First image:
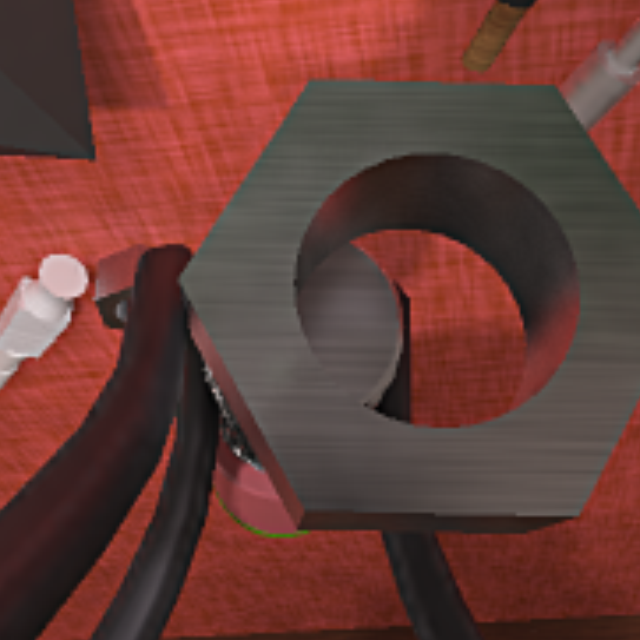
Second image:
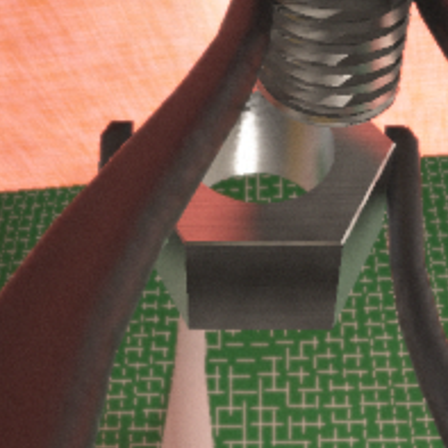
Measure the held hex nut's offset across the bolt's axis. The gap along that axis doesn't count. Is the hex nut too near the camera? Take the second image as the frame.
Yes
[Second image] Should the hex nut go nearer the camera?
No
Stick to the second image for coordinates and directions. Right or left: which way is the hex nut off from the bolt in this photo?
It's off to the left.
